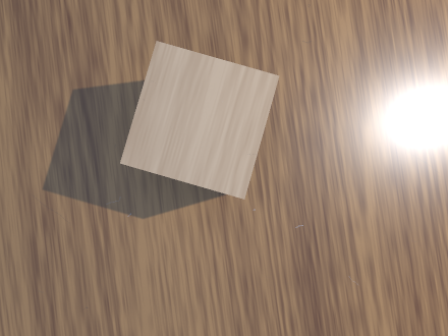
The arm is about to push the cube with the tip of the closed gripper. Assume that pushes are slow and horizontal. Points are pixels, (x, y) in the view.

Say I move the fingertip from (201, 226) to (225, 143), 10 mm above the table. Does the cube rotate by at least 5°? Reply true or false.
true
